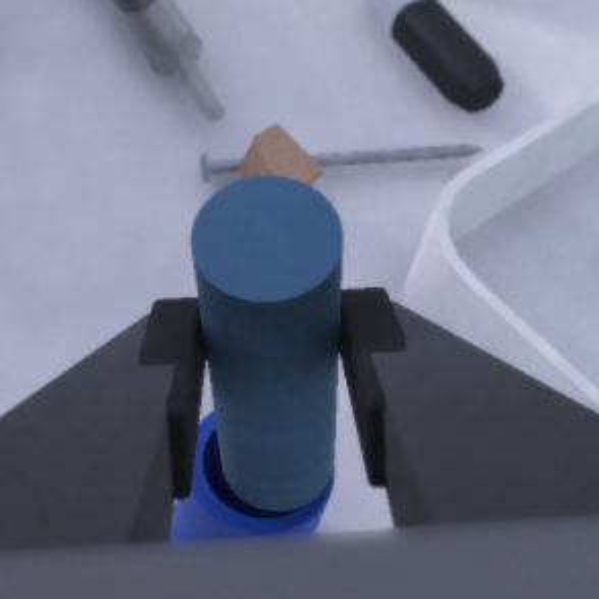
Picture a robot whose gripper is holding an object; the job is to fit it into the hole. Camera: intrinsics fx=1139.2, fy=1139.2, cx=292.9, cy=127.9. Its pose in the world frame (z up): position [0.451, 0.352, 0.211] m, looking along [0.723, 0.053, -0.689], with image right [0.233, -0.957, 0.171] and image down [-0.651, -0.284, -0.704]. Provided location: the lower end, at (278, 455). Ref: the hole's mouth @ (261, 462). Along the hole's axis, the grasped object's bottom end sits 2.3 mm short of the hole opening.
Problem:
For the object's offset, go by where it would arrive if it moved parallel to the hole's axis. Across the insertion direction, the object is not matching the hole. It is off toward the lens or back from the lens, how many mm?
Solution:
Back from the lens, 1 mm.
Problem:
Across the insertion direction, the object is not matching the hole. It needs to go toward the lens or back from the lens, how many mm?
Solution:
Toward the lens, 1 mm.
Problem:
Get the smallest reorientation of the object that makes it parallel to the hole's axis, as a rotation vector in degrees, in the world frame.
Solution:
[9, 8, 0]
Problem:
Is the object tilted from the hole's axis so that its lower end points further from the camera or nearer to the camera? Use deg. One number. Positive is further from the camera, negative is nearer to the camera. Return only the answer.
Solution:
+8
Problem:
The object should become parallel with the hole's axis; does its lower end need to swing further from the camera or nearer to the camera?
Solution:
nearer
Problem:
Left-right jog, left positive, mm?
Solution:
2 mm
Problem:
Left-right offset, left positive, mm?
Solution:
-2 mm
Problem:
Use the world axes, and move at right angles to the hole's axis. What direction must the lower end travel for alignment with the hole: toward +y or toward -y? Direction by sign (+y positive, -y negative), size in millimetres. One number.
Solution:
+2
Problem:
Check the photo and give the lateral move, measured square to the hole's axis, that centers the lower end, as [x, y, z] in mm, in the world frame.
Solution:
[-0.7, 2.1, 0.0]
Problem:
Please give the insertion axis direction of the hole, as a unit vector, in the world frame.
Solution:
[0.00, 0.00, -1.00]
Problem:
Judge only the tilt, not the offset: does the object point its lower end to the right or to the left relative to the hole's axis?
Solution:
right
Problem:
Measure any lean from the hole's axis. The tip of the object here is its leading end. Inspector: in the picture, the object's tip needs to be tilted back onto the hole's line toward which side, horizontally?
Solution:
Left
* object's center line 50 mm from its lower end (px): (268, 273)
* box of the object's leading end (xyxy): [221, 403, 334, 510]
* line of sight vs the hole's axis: 30°
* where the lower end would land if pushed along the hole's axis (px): (275, 463)
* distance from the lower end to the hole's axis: 2 mm
